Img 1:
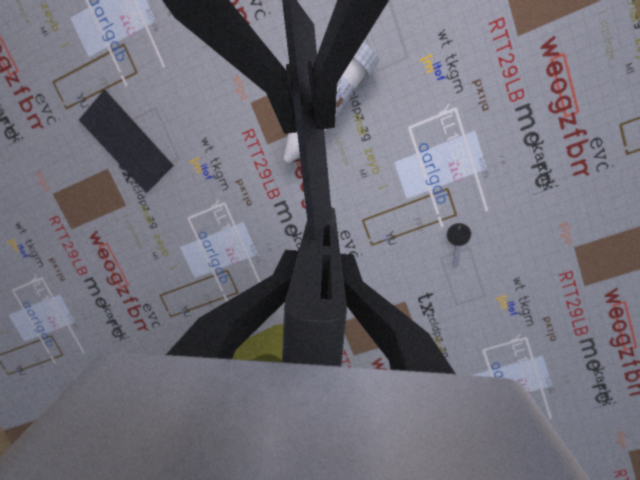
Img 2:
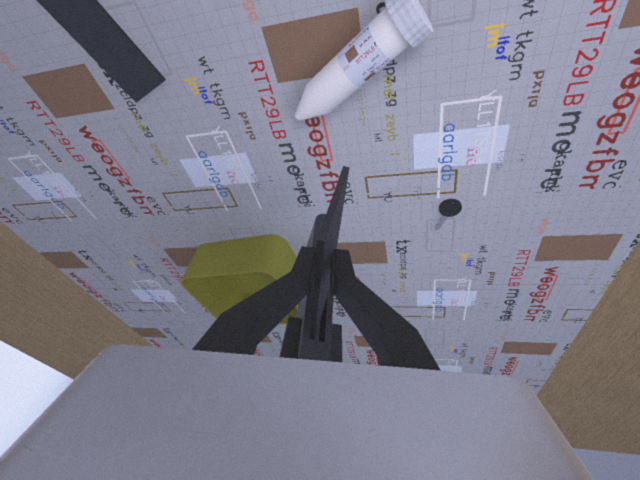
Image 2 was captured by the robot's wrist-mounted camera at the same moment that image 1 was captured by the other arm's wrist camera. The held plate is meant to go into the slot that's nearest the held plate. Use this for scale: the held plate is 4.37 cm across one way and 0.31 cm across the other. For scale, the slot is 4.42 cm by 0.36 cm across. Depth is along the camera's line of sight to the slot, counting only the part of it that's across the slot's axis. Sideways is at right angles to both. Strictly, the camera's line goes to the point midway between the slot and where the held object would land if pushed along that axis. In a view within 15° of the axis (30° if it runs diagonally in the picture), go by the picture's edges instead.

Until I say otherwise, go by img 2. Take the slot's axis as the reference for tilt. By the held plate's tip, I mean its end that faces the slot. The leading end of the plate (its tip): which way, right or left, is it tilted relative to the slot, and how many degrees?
Right, 9.0°
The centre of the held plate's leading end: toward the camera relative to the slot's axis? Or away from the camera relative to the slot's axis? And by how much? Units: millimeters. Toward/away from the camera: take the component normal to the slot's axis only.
toward, 2.5 mm
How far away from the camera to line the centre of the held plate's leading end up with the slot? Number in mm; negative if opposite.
2.5
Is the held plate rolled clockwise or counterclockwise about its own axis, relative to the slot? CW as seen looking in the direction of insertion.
clockwise
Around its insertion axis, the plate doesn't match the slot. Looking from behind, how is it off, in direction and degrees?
Clockwise by 11.0°
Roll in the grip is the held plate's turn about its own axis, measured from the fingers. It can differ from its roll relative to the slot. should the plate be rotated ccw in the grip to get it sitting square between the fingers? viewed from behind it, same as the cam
yes
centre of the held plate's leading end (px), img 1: (322, 227)
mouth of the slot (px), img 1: (326, 233)
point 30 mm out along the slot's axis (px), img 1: (331, 176)
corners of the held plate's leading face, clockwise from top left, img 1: (327, 218), (332, 218), (315, 239), (309, 239)
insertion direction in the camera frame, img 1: [-0.07, 0.96, 0.28]
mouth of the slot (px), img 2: (324, 308)
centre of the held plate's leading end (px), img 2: (321, 308)
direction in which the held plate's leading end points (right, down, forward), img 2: [-0.07, 0.60, 0.80]
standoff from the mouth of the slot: 3.6 mm
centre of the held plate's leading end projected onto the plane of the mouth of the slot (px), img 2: (319, 310)
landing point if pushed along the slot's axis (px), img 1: (321, 234)
